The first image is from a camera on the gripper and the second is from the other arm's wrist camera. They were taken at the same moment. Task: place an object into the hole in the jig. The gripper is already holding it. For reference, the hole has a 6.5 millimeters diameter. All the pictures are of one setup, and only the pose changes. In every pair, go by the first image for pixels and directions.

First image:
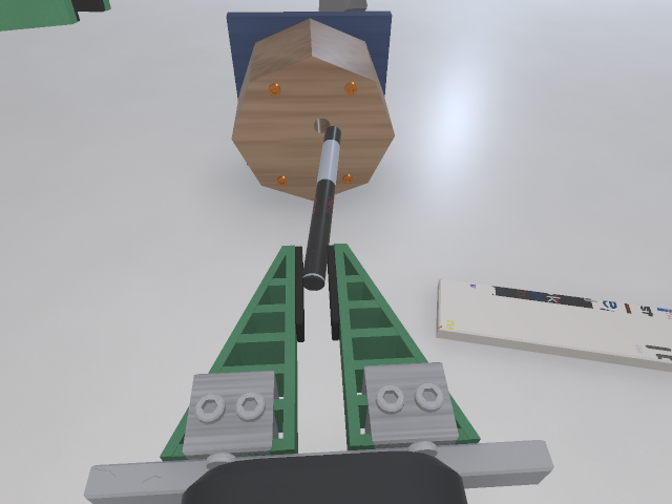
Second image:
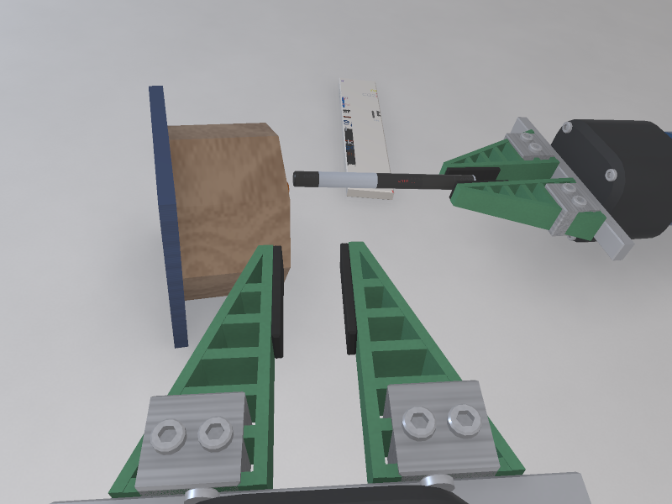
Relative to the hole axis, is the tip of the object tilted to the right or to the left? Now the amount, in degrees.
right, 7°
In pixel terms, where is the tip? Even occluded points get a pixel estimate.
[333, 132]
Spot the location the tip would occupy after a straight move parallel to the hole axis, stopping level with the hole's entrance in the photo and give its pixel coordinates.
[331, 120]

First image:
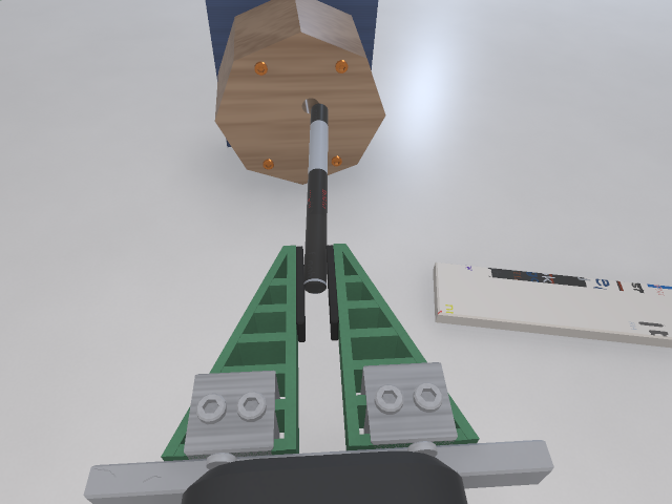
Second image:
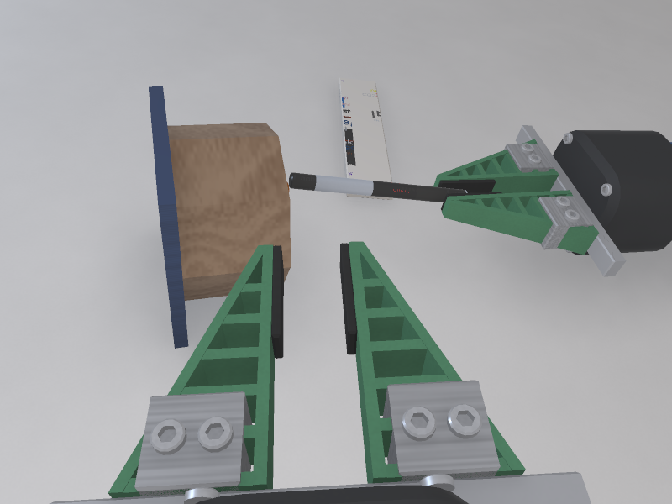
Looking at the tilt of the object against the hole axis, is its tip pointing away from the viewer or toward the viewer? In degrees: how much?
toward, 5°
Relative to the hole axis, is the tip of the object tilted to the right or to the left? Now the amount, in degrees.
right, 8°
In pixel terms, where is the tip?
[319, 109]
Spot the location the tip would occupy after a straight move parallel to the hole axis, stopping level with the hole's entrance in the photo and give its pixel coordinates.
[317, 99]

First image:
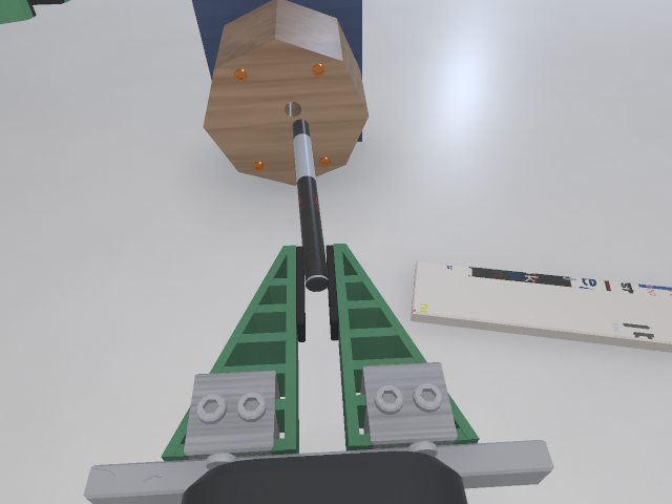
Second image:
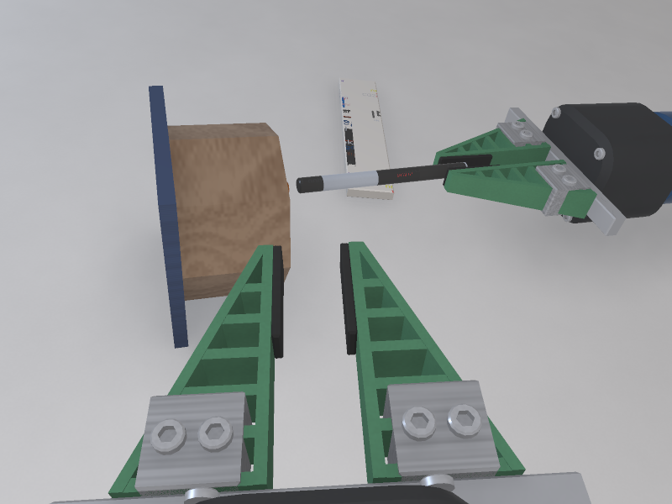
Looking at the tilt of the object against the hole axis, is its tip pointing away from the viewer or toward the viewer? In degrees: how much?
0°
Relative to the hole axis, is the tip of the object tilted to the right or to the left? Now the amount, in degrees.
left, 3°
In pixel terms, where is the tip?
[300, 125]
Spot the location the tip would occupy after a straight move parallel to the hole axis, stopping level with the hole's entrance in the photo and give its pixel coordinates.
[300, 110]

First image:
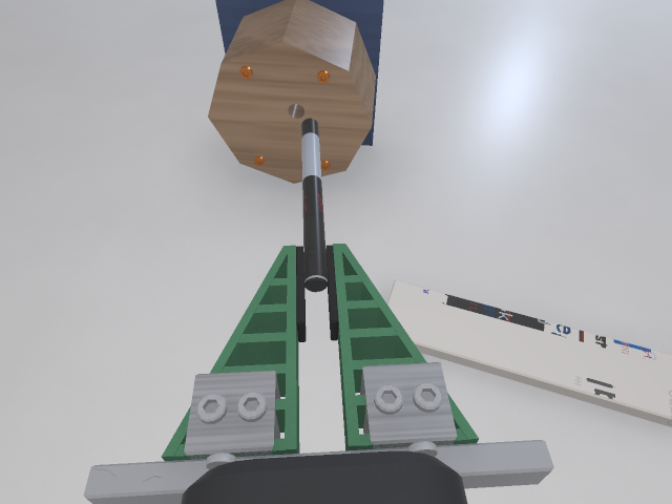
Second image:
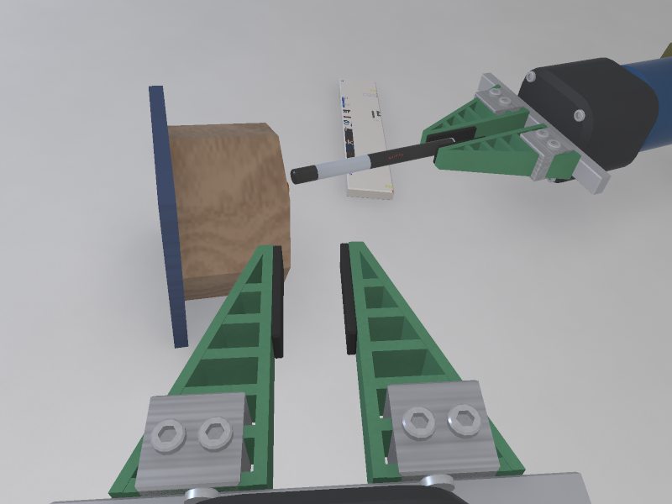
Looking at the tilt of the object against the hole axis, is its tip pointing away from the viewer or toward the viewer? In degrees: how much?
away, 5°
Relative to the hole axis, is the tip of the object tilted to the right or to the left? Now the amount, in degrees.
left, 8°
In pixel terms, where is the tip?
[309, 124]
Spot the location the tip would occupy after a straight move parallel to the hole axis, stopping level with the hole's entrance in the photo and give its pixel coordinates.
[313, 110]

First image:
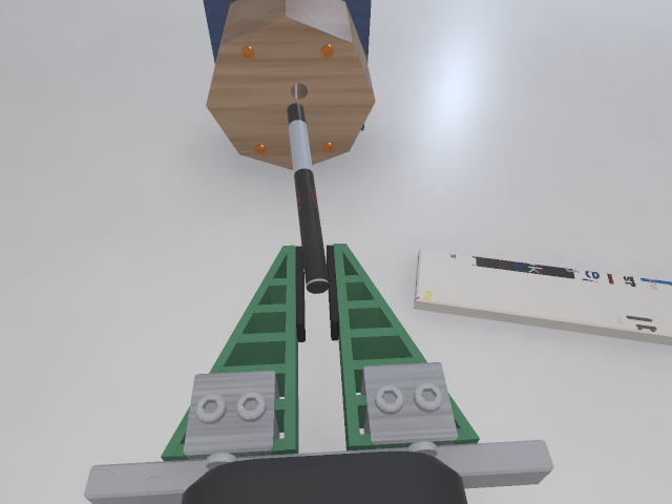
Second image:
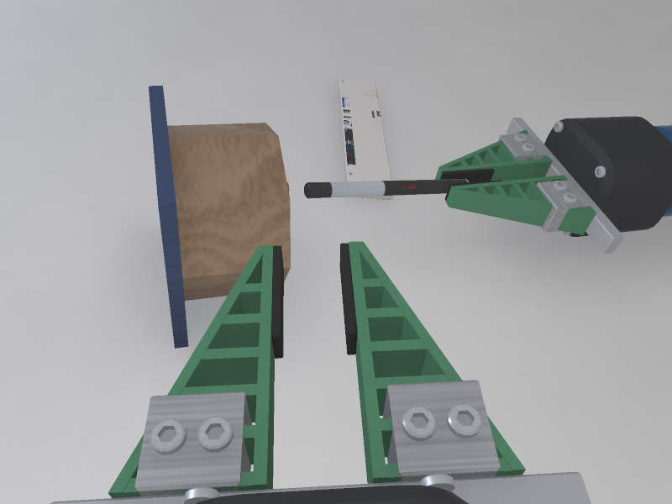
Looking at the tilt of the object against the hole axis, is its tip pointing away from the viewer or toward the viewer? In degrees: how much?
toward, 6°
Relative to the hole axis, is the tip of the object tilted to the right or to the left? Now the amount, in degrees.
left, 4°
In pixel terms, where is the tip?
[295, 109]
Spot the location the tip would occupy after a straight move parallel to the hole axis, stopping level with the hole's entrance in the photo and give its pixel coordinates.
[295, 90]
